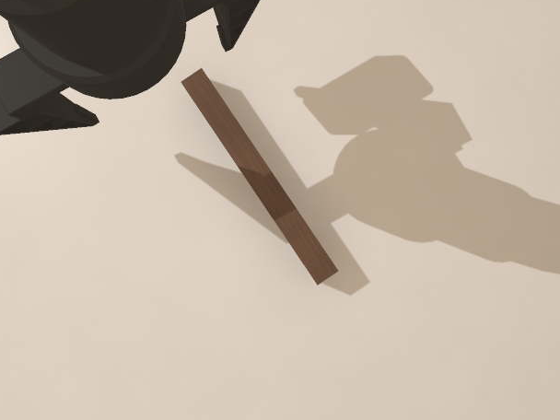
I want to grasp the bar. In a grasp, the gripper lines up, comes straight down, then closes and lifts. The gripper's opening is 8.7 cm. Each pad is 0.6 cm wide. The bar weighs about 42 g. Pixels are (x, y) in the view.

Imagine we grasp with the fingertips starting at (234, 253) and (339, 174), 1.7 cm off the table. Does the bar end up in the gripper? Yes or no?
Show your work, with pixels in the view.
Way in: clear.
The fingers overlap it by 1.0 cm from their tips.
Width at the pads: 1.5 cm
Once gripped, the pads press on it head-on.
Weight: about 42 g
Center of mass: (259, 177), 3.1 cm horizontally from the middle of where it's gripped
The pads can hold that.
Answer: Yes
